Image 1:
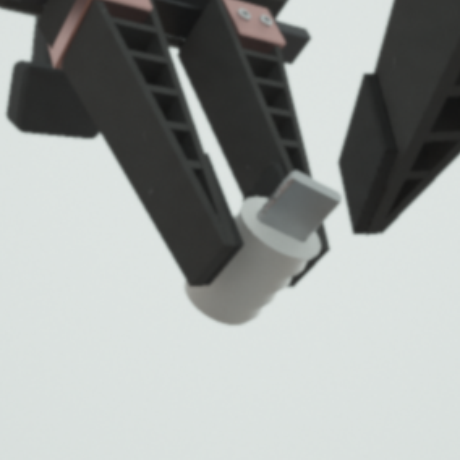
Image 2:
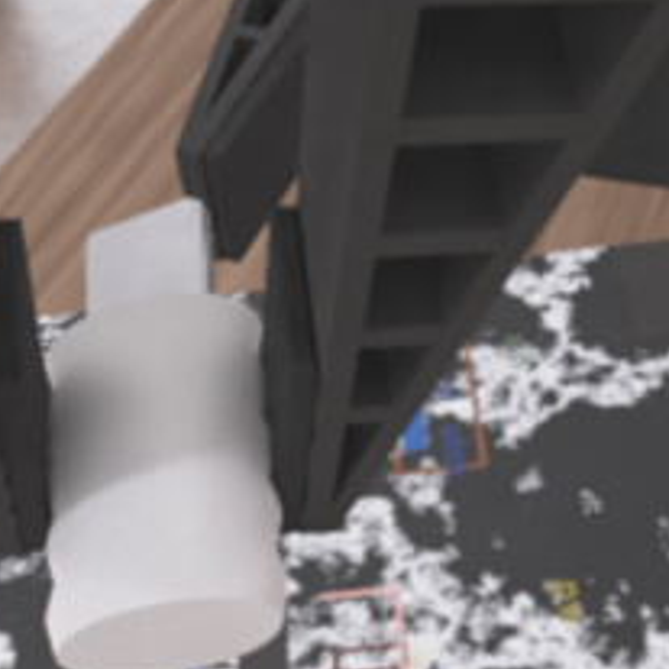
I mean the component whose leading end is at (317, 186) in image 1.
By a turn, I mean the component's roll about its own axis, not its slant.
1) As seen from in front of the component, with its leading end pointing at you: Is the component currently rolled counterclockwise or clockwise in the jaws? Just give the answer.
Clockwise

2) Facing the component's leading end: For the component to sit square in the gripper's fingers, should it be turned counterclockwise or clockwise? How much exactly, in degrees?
27° counterclockwise

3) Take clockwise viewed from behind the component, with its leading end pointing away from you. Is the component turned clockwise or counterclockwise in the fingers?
Counterclockwise
